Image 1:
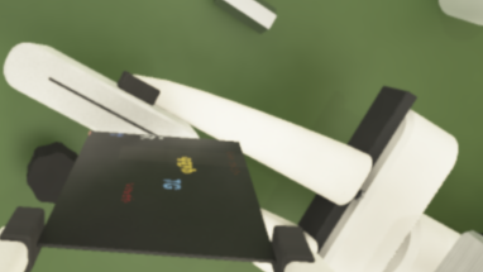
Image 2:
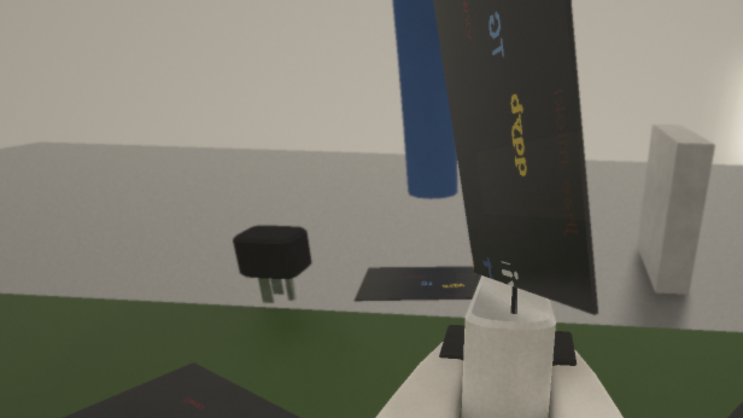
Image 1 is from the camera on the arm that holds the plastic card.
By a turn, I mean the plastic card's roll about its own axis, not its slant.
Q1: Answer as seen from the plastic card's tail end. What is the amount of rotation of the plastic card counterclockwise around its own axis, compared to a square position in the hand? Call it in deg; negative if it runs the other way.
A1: 0
